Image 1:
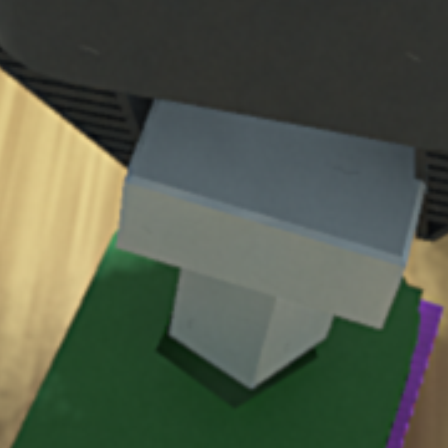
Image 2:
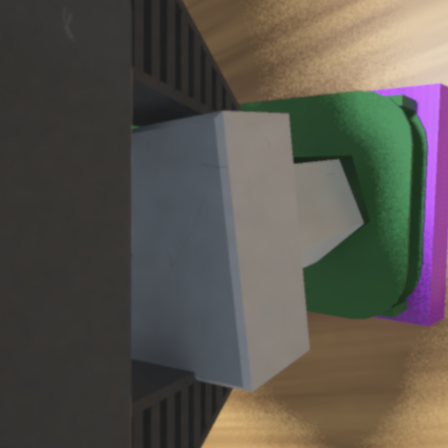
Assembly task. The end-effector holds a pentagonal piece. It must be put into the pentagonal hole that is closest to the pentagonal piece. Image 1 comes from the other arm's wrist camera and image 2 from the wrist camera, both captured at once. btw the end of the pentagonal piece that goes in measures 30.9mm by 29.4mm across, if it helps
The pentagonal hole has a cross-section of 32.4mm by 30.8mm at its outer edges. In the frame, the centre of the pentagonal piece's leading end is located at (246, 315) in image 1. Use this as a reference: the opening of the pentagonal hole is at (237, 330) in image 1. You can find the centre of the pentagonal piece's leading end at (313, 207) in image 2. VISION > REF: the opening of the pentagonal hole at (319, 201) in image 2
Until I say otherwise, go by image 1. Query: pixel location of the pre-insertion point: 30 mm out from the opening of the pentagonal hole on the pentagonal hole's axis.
(241, 251)
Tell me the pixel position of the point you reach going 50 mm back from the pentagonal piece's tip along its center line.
(281, 179)
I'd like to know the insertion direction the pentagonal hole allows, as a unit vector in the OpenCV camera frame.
[-0.02, 0.64, 0.77]
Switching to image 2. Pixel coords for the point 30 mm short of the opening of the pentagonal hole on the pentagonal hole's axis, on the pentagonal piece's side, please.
(266, 204)
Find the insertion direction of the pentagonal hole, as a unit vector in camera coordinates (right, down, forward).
[0.60, -0.07, 0.79]
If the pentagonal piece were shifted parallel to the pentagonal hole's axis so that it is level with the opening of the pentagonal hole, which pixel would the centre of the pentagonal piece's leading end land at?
(322, 206)
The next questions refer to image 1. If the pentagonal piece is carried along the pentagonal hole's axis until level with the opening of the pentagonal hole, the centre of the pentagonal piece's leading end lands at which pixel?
(245, 328)
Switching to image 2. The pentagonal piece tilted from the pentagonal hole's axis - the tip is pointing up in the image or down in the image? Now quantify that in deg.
up, 5 deg
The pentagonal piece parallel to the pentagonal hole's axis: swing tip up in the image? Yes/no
no
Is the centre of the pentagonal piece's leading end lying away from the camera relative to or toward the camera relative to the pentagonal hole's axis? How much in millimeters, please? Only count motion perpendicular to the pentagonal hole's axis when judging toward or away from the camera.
toward, 0.9 mm
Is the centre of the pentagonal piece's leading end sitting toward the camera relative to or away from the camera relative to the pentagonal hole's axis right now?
toward
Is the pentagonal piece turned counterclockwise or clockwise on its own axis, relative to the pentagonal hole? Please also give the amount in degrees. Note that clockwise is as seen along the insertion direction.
counterclockwise, 4 deg
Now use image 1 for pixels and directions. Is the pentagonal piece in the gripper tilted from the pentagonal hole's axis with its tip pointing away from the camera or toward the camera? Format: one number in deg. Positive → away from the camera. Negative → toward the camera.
1
